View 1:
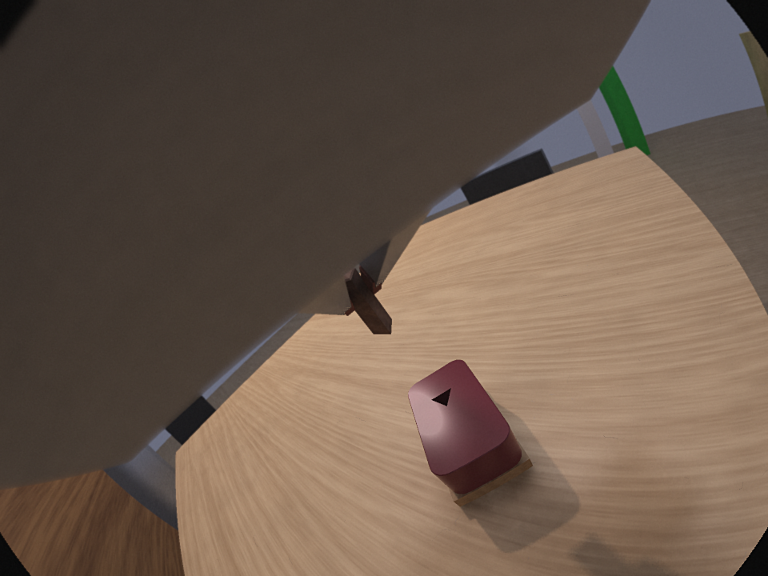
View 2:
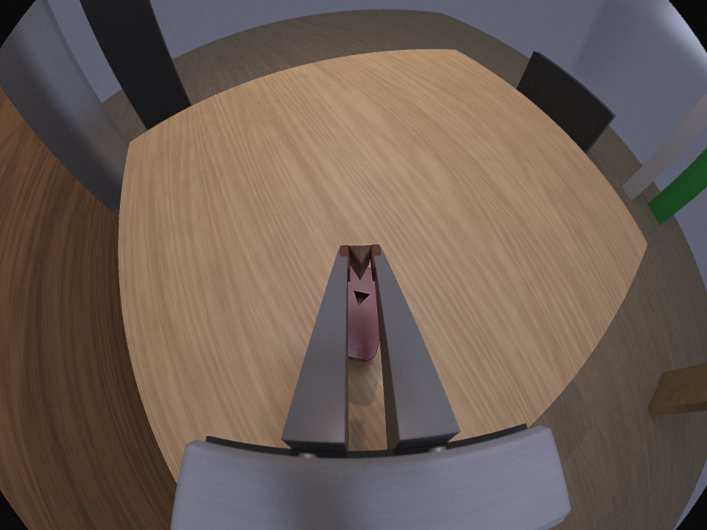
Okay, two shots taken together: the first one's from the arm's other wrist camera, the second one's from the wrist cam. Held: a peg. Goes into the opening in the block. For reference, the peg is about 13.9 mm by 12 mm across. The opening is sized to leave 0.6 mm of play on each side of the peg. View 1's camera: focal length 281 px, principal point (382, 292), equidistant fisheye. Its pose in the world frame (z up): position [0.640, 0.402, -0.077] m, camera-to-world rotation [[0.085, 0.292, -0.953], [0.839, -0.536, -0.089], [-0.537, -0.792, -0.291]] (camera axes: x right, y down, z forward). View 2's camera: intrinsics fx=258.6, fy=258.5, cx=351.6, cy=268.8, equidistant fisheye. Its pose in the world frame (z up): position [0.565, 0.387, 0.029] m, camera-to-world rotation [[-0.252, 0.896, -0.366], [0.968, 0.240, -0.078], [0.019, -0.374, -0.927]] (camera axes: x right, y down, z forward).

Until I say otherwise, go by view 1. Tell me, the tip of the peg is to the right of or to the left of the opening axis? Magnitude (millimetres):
Left, 4.1 mm

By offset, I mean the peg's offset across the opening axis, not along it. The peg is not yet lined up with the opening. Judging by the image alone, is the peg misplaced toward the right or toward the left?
Toward the left

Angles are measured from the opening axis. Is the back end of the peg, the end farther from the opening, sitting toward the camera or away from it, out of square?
Toward the camera

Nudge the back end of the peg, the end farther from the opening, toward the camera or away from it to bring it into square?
Away from it

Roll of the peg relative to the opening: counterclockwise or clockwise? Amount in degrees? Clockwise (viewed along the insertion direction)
Counterclockwise, 15°

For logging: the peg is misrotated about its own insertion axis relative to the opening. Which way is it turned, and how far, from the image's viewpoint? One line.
counterclockwise 15 degrees
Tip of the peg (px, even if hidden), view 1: (386, 330)
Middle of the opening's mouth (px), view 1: (443, 397)
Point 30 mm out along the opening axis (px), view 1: (422, 368)
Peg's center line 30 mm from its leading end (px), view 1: (356, 290)
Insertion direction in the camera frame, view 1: [0.54, 0.79, 0.29]
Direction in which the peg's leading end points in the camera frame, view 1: [0.52, 0.75, 0.41]
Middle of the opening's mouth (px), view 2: (360, 296)
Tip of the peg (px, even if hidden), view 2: (359, 269)
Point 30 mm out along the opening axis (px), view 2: (362, 287)
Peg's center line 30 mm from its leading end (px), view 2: (360, 256)
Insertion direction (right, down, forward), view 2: [-0.02, 0.37, 0.93]
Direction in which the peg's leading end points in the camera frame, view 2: [0.02, 0.26, 0.97]
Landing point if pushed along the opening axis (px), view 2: (356, 295)
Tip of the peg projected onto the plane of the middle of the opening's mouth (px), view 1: (437, 400)
